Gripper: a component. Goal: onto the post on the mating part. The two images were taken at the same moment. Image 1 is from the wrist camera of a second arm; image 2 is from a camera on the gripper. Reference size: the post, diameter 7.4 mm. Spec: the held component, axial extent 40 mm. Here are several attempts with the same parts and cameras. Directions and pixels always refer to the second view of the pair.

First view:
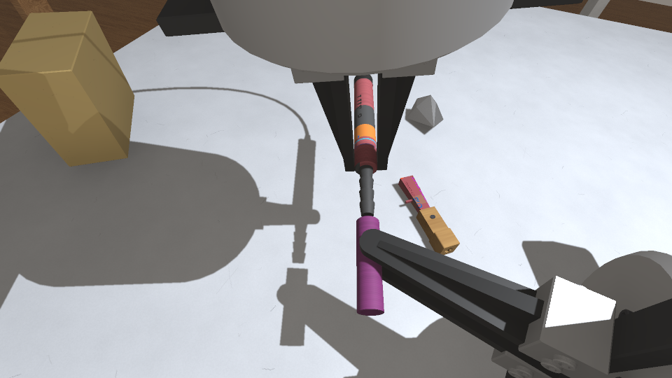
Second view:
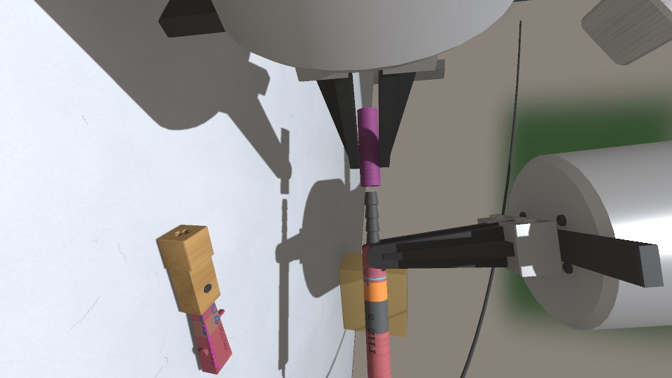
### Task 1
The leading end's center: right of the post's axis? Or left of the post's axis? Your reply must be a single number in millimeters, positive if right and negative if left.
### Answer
0.0

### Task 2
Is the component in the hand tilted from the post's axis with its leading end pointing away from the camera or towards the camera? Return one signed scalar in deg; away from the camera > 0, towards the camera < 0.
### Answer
0
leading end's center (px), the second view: (370, 186)

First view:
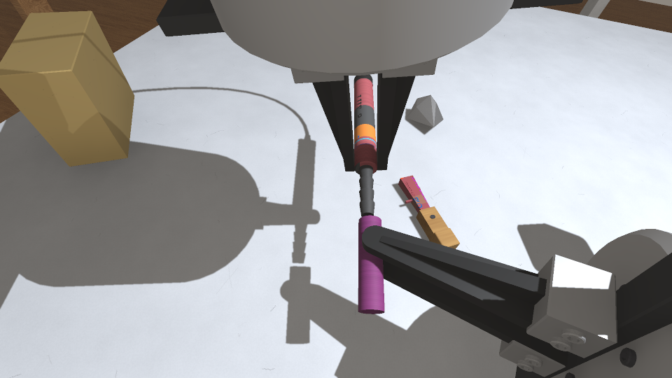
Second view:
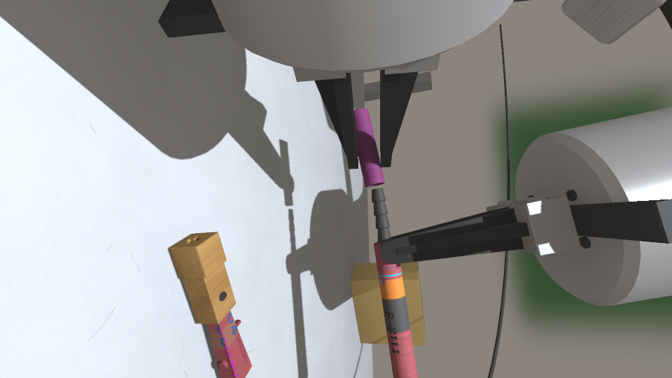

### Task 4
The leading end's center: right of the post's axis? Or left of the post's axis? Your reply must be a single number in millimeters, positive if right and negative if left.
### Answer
-0.7

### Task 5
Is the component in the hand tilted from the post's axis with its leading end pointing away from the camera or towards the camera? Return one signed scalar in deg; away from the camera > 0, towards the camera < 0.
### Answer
-1
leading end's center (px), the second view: (375, 185)

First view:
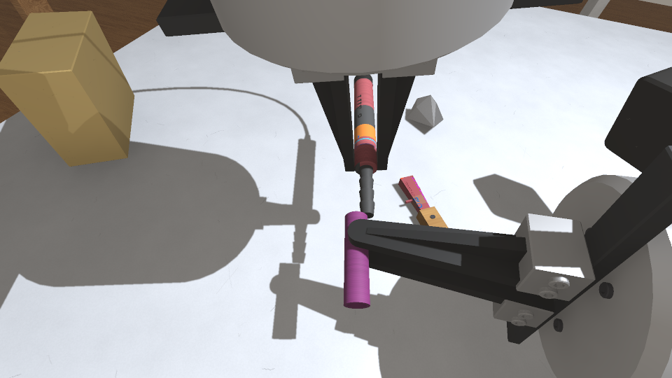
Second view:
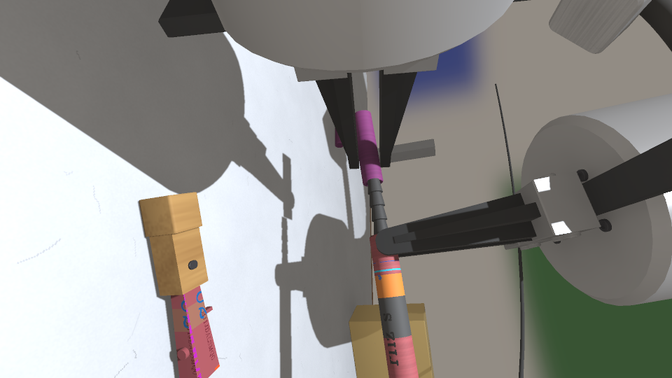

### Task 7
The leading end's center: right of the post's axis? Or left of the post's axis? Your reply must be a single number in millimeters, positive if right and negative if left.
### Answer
-0.3

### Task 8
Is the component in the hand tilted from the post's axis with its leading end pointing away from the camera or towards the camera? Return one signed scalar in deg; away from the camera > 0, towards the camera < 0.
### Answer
0
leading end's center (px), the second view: (373, 183)

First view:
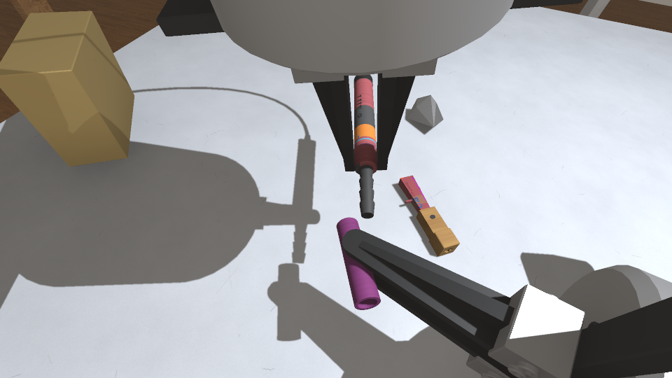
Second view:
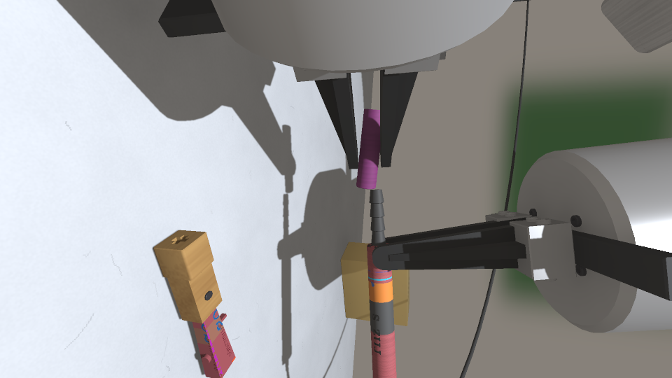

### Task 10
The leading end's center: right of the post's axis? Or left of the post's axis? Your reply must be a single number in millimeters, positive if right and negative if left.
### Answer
-5.2

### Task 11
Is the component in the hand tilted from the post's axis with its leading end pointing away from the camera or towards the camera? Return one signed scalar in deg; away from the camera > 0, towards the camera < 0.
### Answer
13
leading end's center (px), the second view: (365, 186)

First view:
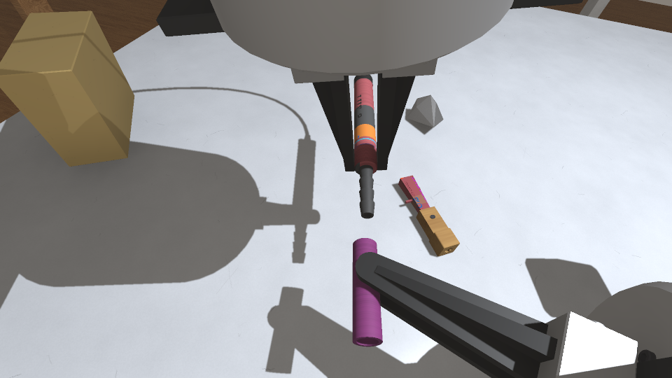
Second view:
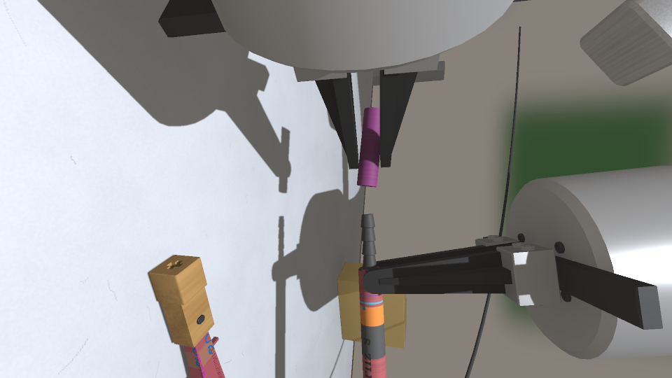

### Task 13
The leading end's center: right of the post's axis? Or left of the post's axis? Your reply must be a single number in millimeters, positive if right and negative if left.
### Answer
0.3

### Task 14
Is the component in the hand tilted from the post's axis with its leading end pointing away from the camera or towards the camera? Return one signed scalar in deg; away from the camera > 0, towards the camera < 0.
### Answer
0
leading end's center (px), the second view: (366, 186)

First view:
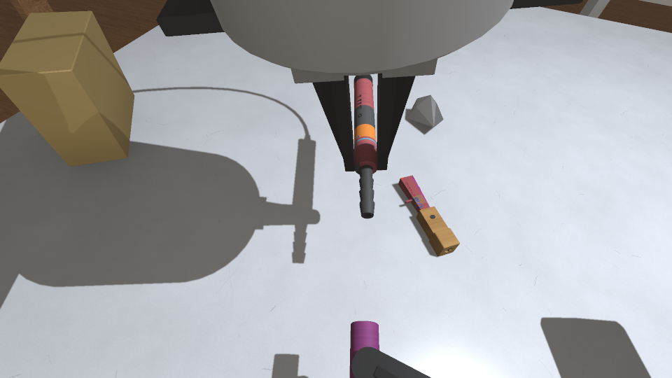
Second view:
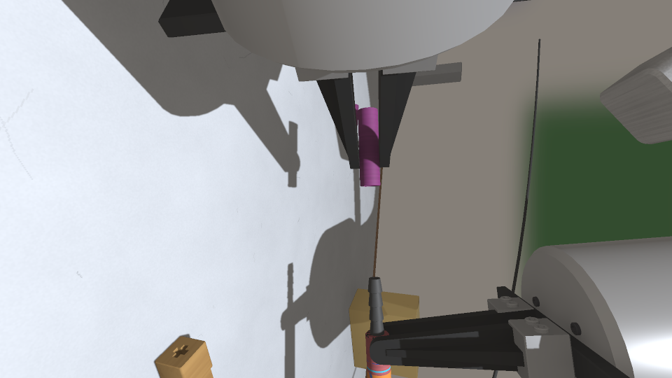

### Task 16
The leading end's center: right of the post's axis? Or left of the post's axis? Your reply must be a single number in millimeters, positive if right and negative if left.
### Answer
0.0

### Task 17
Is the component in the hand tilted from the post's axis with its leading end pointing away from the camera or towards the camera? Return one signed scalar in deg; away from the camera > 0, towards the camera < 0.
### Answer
-1
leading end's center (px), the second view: (370, 186)
